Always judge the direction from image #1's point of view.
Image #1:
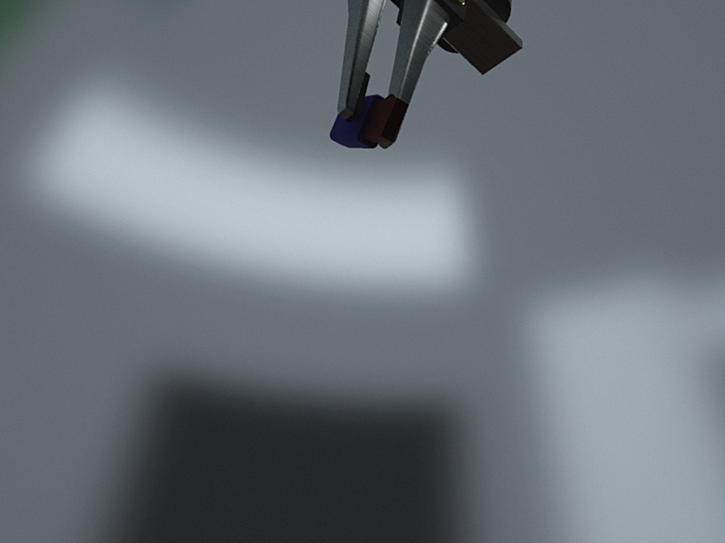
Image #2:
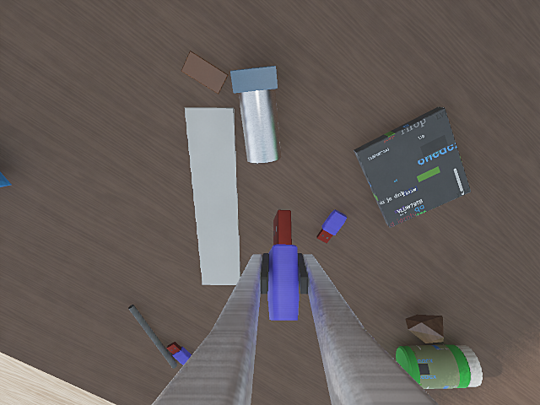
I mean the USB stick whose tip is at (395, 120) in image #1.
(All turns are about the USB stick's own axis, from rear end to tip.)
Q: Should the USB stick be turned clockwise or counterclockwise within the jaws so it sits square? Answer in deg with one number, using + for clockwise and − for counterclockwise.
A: 8.0
